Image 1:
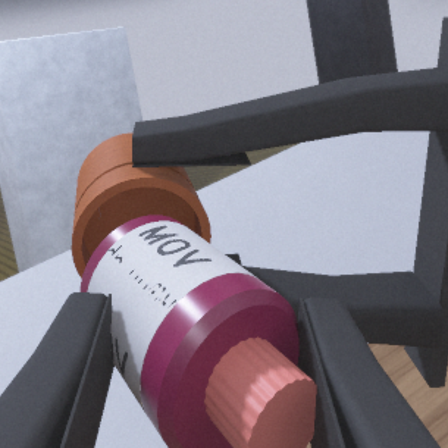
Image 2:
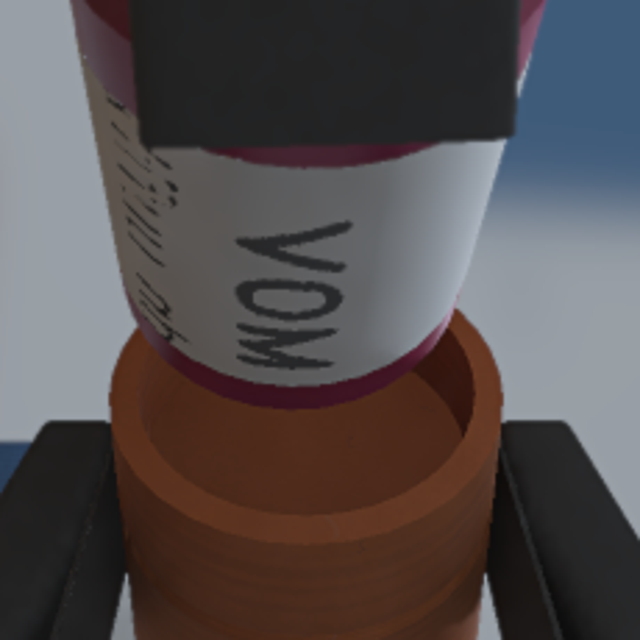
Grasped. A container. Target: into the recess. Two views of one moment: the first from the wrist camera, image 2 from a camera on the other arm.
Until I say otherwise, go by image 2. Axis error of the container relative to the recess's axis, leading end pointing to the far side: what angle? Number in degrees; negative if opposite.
21
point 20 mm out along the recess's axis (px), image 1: (151, 284)

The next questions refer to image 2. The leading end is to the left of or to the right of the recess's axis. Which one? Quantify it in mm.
left, 1 mm
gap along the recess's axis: 13 mm
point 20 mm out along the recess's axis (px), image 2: (306, 206)
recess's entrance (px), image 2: (306, 372)
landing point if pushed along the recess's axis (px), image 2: (292, 356)
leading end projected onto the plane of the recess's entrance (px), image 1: (135, 248)
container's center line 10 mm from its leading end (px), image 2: (295, 194)
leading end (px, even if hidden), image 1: (139, 274)
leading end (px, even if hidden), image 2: (292, 256)
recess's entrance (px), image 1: (143, 243)

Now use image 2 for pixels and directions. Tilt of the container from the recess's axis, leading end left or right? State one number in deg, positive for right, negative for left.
-2

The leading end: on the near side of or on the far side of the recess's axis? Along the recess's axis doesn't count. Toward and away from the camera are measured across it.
far side

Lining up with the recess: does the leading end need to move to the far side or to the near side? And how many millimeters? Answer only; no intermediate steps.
near side, 2 mm

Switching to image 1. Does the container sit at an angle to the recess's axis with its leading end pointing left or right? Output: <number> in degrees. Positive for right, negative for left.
-21
